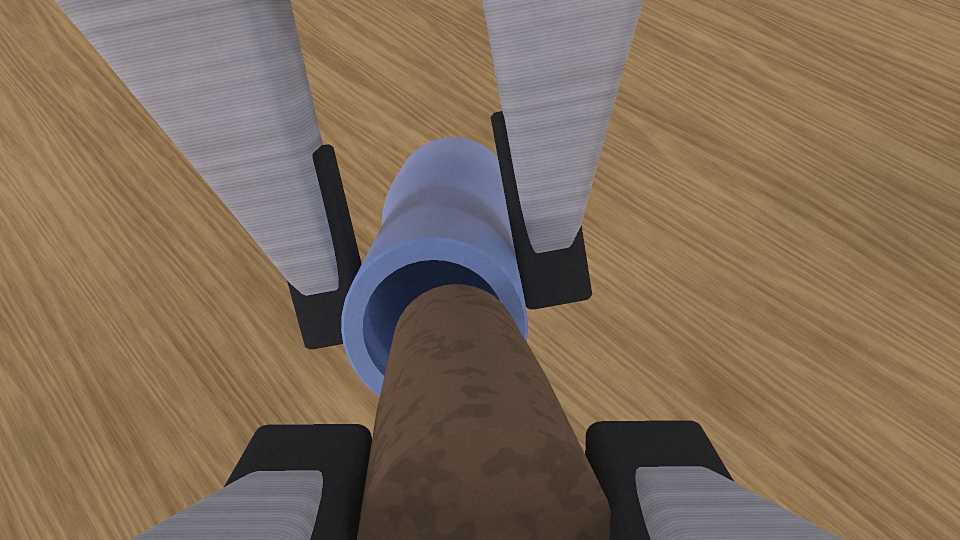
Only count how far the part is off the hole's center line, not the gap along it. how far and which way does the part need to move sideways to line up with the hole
2.8 mm left
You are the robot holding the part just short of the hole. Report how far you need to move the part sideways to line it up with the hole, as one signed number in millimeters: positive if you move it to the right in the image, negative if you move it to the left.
-2.8 mm
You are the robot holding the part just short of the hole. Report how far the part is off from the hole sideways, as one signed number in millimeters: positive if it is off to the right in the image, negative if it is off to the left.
+2.8 mm
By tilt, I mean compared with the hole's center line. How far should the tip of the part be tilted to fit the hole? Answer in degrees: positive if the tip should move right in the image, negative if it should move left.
+4°
